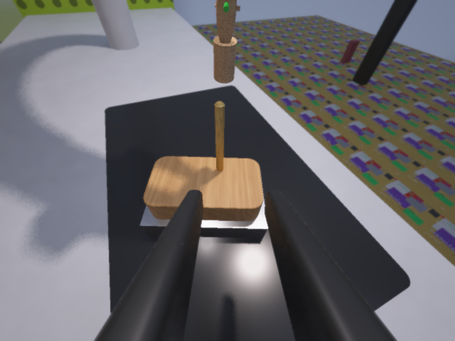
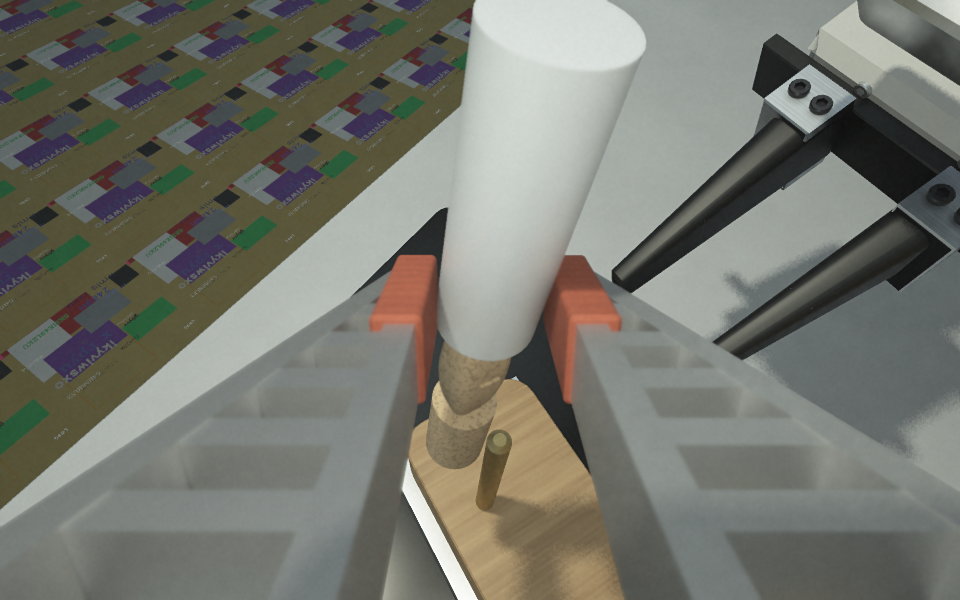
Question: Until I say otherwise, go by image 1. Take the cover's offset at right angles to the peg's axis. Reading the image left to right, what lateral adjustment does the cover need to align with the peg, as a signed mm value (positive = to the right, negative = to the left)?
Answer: -2.7 mm
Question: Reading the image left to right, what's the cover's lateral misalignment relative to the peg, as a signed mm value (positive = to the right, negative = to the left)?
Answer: +2.7 mm
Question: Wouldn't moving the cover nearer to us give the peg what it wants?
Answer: Yes
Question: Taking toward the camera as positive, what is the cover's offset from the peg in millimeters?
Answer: -11.4 mm
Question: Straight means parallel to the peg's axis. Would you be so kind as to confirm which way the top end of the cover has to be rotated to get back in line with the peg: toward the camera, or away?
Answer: Away
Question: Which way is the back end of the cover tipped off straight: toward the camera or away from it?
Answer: The back end is tipped toward the camera.
